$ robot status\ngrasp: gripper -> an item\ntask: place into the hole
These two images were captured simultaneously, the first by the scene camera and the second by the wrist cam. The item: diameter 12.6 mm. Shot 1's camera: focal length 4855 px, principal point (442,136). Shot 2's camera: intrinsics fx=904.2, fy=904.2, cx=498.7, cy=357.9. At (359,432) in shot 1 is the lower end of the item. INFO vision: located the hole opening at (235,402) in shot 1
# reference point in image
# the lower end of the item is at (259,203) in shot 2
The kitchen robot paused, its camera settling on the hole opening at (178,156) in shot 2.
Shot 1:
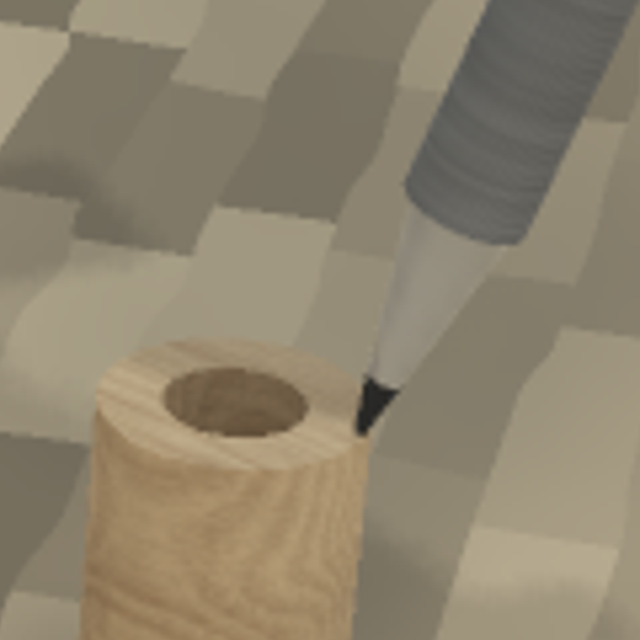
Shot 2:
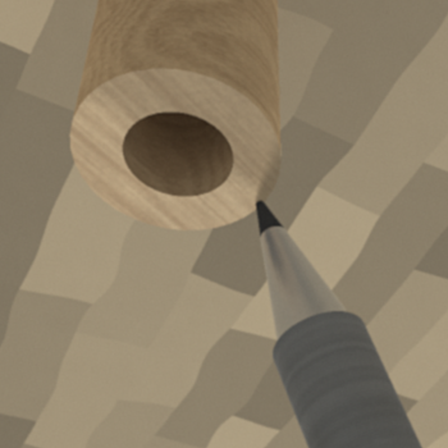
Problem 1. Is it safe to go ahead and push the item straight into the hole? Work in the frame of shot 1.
Not yet. Swing the item's rear end 18 degrees left, pivoting on its leading end. Shift the item 12.1 mm left and 4.4 mm away from the camera. Then slide it straight in.
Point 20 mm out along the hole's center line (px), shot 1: (251,216)
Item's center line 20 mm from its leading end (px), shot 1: (441,259)
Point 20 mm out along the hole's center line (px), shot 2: (169,259)
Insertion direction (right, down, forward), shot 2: [-0.16, -0.77, 0.62]
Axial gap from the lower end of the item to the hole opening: 0.3 mm
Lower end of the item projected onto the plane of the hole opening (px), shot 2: (259,202)
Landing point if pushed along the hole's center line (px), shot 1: (359,435)
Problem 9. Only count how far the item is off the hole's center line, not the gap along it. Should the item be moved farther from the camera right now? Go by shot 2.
No
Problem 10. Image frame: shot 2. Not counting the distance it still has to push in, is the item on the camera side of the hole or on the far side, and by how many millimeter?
On the far side, 6.8 mm.
